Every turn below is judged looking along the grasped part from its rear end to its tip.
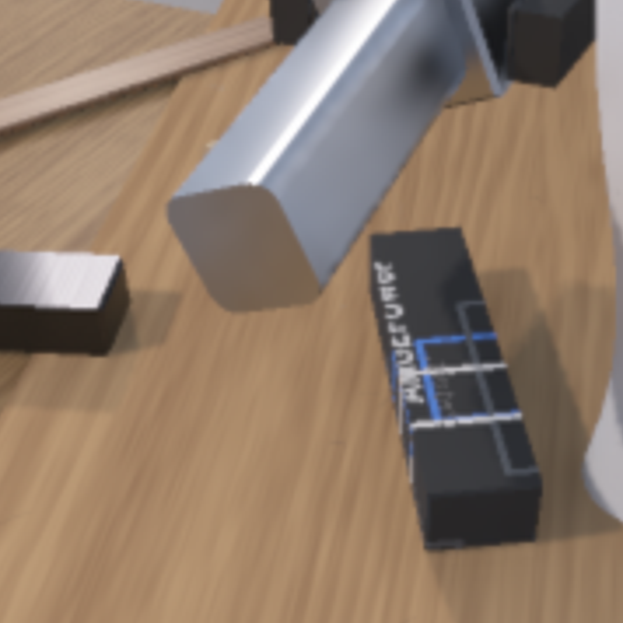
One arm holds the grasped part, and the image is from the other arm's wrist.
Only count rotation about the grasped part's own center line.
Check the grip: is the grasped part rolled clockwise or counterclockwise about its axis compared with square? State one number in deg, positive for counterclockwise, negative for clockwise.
-22
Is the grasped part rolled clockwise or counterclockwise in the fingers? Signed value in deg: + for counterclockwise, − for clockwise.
-22
